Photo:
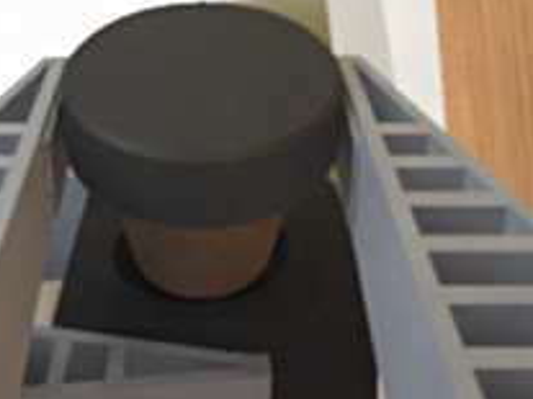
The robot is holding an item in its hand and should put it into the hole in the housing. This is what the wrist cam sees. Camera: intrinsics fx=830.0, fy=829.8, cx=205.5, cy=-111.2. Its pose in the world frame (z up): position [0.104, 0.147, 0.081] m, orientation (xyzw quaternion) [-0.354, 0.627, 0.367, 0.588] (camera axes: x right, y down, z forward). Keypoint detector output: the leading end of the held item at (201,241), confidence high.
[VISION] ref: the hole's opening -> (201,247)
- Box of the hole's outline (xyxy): [111, 202, 291, 302]
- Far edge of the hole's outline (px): (200,202)
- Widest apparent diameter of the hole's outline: 180 px
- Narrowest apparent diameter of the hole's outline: 100 px
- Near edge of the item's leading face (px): (202,297)
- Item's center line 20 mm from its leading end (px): (201,149)
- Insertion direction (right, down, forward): [0.02, 0.99, 0.13]
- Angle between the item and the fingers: 90.0°
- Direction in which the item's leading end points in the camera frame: [0.00, 0.93, 0.36]
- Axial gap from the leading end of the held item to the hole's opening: 0.0046 m
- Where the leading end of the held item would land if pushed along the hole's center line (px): (202,265)
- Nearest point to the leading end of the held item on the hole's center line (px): (200,224)

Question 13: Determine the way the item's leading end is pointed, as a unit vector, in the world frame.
[-0.65, 0.76, 0.03]

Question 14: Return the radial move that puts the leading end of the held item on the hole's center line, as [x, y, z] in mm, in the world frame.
[3.5, 4.9, 0.0]

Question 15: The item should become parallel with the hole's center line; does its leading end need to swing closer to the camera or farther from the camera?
Closer

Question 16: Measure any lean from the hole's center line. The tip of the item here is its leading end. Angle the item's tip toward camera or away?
toward

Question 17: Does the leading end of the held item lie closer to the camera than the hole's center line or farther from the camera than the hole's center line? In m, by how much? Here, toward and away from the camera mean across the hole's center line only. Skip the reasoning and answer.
0.0060 m closer

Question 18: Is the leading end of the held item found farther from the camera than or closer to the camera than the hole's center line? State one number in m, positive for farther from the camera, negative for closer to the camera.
-0.0060

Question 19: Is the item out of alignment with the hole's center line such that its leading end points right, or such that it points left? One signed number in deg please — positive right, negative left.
-1.1
